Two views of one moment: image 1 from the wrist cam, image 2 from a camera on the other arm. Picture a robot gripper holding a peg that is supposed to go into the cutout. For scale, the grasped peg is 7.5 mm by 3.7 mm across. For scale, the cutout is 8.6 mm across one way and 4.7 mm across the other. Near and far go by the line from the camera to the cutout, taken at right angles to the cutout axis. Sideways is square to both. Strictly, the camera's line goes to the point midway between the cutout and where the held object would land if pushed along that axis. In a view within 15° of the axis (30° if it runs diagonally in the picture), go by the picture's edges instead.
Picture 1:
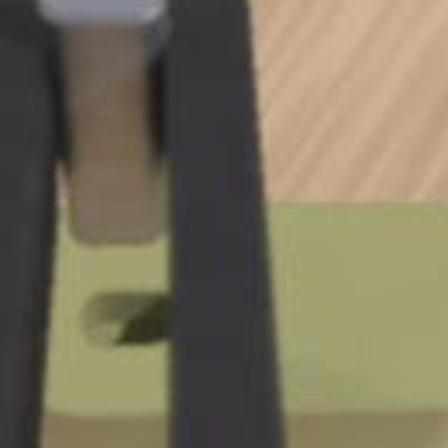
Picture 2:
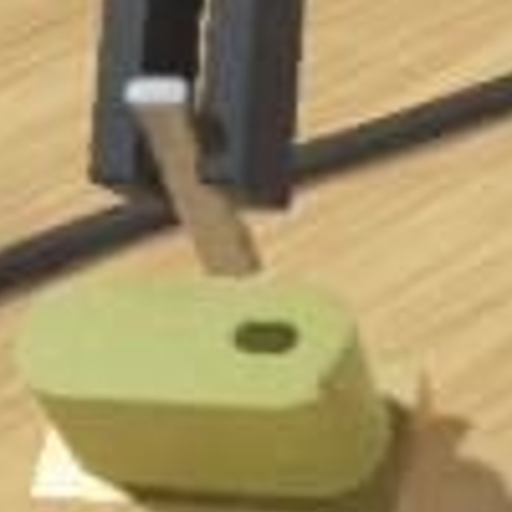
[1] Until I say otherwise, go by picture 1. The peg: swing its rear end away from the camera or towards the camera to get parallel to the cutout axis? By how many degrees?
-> 0.0°
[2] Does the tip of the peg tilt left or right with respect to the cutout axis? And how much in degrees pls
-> 0.0°
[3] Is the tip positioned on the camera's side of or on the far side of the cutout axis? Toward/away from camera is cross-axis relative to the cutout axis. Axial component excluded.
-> Far side
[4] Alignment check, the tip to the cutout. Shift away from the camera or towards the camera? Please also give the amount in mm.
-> Towards, 1.0 mm
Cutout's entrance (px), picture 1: [128, 316]
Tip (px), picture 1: [118, 226]
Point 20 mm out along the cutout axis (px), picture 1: [122, 225]
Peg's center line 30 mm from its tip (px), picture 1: [104, 36]
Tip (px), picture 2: [233, 266]
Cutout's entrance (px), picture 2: [265, 336]
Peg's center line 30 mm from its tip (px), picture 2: [167, 117]
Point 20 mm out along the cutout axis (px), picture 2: [226, 248]
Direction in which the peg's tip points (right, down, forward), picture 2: [0.16, 0.47, 0.86]
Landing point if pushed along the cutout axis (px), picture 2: [267, 342]
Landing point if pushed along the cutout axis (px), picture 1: [123, 305]
